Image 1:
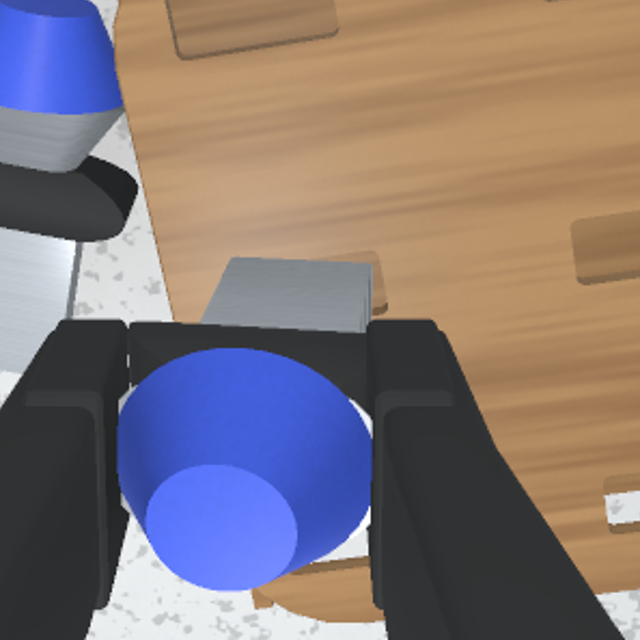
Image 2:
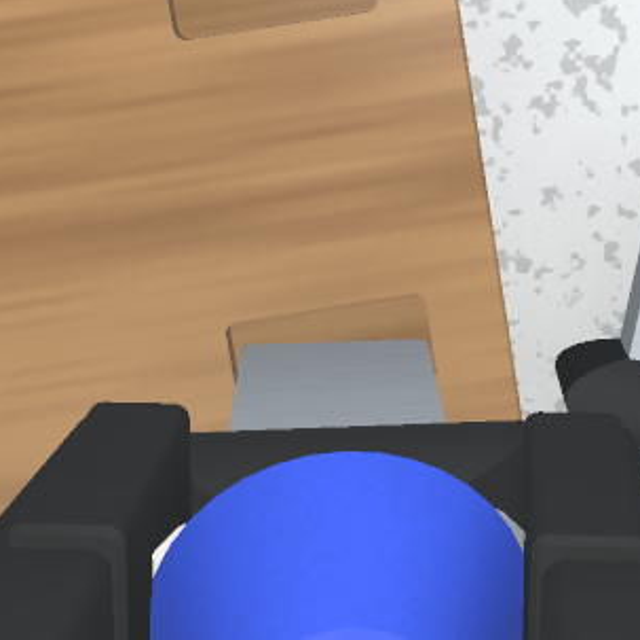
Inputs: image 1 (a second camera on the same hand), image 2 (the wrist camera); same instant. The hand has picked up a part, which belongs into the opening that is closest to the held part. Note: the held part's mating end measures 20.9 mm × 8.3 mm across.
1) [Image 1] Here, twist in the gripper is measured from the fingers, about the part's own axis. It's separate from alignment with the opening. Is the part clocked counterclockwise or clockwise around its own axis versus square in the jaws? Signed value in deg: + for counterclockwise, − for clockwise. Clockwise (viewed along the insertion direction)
0.2

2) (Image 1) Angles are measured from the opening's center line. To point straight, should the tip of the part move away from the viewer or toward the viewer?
toward

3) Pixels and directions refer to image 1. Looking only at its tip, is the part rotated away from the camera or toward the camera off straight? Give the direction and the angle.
Away from the camera, 3.2°

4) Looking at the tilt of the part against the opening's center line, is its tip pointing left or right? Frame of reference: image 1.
right

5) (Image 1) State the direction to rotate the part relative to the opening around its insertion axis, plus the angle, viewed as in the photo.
counterclockwise, 9.6°

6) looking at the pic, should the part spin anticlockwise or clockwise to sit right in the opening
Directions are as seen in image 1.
anticlockwise

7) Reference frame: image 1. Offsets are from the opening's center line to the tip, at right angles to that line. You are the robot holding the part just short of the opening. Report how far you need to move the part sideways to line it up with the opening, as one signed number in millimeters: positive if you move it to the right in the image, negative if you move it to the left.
+1 mm

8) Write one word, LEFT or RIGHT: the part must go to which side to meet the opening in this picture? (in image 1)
RIGHT

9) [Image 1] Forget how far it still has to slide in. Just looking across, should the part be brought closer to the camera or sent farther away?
farther away

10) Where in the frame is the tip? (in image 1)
[302, 285]

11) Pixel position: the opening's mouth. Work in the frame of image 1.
[306, 292]

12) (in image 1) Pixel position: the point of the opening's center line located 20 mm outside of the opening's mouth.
[301, 362]

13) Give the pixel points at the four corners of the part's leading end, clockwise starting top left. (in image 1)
[235, 256], [369, 263], [369, 313], [236, 306]

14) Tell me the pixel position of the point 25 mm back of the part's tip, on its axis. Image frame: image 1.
[275, 363]

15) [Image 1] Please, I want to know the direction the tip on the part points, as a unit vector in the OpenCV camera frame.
[0.13, -0.23, 0.96]

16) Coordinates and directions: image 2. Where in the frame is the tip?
[335, 375]

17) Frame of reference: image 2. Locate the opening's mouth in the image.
[331, 352]

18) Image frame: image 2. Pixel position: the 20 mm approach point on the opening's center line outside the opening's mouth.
[313, 414]

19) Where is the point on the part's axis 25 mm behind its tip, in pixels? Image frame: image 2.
[338, 476]

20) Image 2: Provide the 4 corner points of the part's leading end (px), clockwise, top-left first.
[247, 344], [422, 339], [421, 404], [247, 411]

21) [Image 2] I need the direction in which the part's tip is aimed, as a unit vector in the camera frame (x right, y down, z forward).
[-0.14, -0.15, 0.98]

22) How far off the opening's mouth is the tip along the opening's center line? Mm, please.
2 mm

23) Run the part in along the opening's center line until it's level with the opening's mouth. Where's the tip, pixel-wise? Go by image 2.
[336, 370]

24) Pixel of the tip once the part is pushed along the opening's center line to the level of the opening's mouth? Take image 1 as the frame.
[302, 279]
